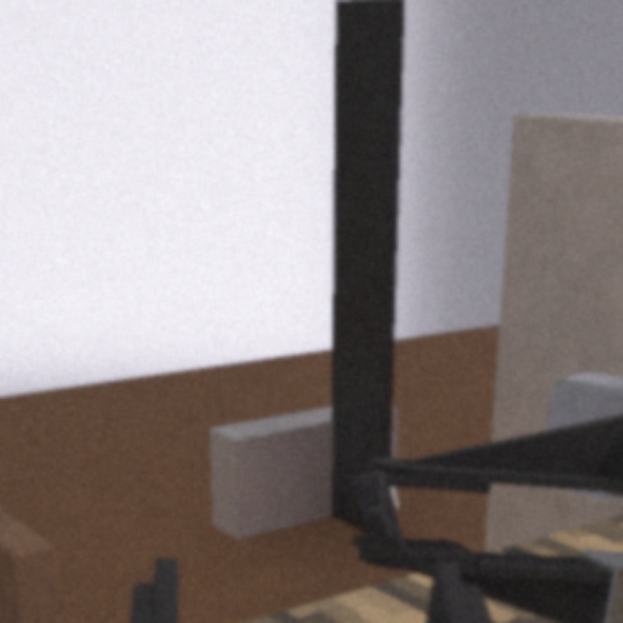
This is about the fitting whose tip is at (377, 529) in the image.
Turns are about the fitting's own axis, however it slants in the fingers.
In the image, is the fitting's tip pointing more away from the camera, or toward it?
toward

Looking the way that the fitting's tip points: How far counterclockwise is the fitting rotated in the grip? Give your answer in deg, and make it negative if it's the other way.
-24
